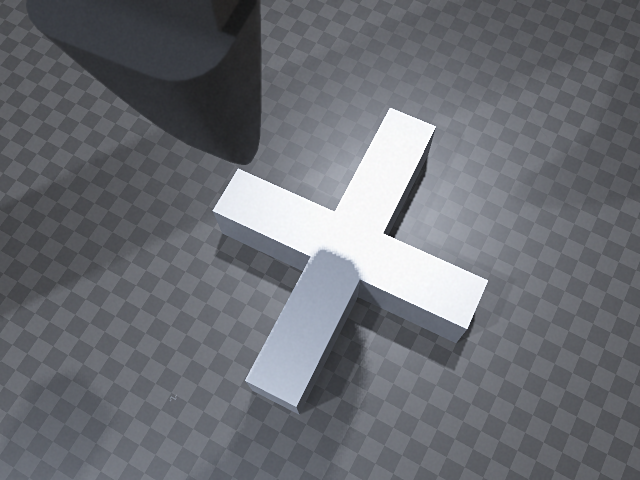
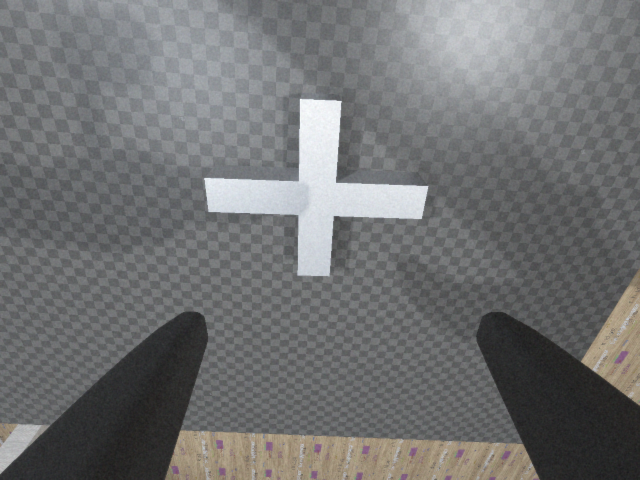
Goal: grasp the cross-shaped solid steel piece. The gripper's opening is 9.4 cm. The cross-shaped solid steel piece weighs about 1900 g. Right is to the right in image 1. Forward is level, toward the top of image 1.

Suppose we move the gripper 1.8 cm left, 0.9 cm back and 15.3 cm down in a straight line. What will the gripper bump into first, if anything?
Nothing
